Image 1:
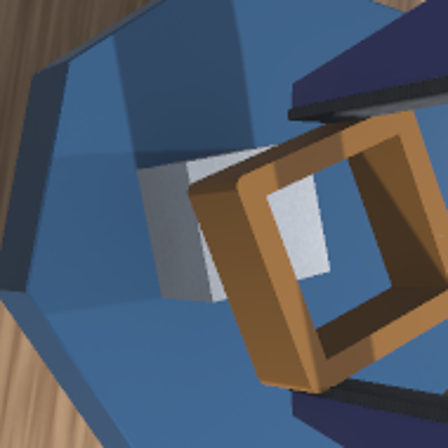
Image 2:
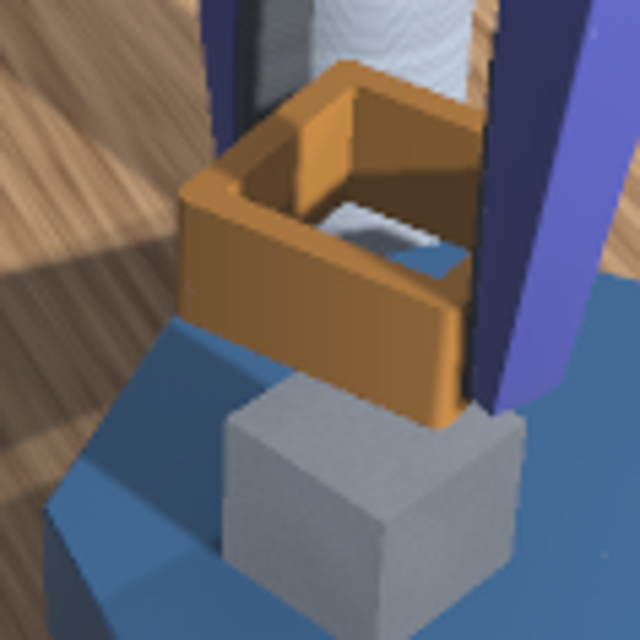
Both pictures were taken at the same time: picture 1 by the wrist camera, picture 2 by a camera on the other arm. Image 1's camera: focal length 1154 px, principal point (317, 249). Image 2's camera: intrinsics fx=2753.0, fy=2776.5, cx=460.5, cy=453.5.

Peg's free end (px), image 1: (260, 218)
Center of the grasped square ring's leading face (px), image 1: (307, 246)
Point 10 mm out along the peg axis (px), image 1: (293, 217)
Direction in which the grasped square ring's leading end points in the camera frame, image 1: [-0.55, 0.01, 0.84]
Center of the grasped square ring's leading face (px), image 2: (385, 297)
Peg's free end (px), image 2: (376, 419)
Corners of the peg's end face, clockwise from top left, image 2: (225, 418), (369, 324), (526, 421), (384, 523)
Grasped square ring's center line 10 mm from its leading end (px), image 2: (393, 207)
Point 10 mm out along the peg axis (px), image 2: (382, 340)
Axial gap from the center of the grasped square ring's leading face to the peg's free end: 19.5 mm
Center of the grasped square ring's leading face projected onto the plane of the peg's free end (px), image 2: (374, 456)
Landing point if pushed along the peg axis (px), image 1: (241, 246)
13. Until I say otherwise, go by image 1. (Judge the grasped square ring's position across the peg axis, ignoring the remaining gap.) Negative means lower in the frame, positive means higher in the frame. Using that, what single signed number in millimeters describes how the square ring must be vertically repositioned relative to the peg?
+4.1 mm
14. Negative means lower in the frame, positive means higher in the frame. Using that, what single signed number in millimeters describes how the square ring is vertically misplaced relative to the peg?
-4.1 mm
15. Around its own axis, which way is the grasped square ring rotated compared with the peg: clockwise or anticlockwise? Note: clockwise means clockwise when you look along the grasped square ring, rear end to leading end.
Anticlockwise
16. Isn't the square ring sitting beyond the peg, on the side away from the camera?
No
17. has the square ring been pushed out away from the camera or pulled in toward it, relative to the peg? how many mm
pulled in toward the camera, 3.5 mm
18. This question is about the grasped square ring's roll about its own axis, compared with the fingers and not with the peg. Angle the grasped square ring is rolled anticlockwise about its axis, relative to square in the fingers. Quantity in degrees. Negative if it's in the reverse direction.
23
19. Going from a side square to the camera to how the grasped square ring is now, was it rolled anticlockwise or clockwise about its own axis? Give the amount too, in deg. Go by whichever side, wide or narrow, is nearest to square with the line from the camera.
Anticlockwise, 22°
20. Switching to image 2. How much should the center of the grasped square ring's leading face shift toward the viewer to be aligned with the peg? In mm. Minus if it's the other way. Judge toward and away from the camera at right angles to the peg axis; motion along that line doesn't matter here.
-5.4
